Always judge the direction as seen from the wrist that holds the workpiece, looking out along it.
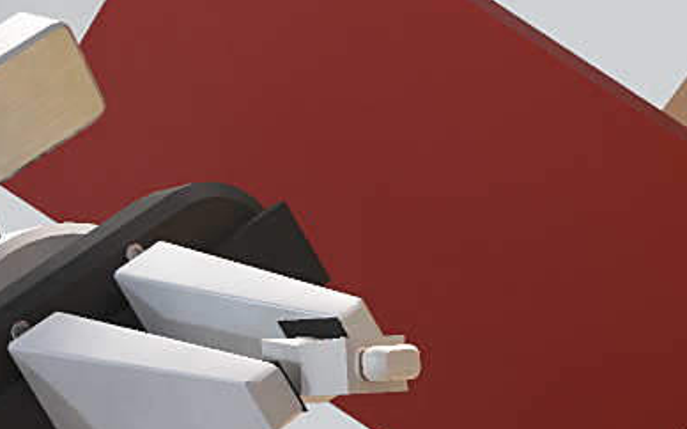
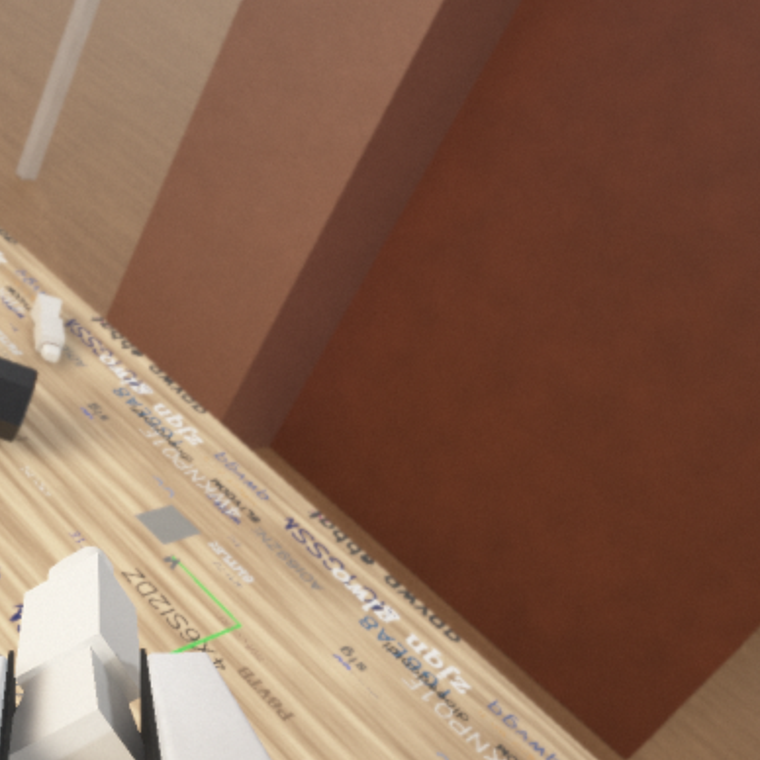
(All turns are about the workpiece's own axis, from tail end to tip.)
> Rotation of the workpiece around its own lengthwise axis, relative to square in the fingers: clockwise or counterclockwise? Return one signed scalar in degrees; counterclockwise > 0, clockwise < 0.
+31.3
